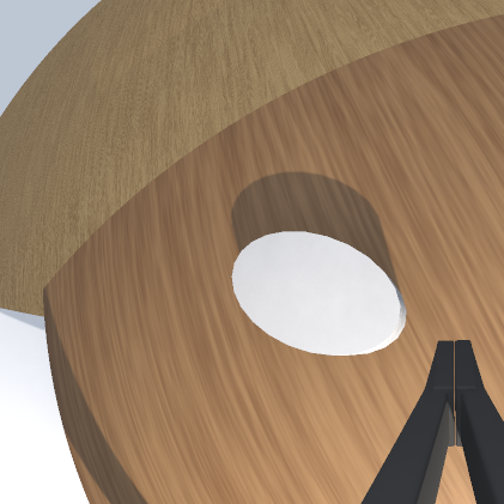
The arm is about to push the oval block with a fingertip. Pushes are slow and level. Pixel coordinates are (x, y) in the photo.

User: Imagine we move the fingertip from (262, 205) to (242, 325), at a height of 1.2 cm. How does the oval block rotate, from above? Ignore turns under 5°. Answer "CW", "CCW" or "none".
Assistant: CCW
